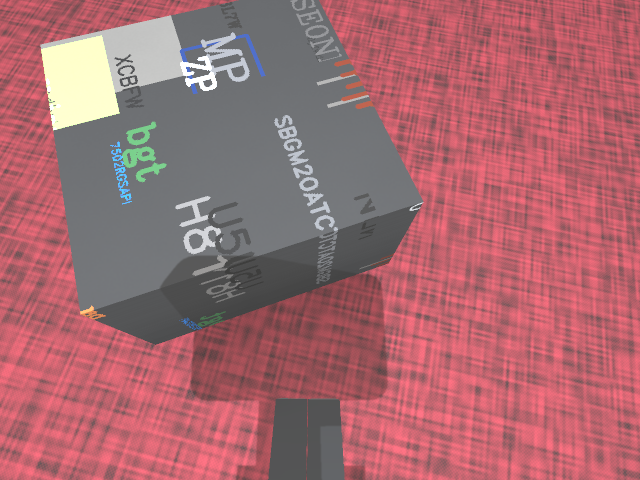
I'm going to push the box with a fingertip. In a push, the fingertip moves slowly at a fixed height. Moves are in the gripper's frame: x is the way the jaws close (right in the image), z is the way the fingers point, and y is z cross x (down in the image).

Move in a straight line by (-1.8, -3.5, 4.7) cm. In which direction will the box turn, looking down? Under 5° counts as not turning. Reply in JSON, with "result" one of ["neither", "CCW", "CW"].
{"result": "neither"}
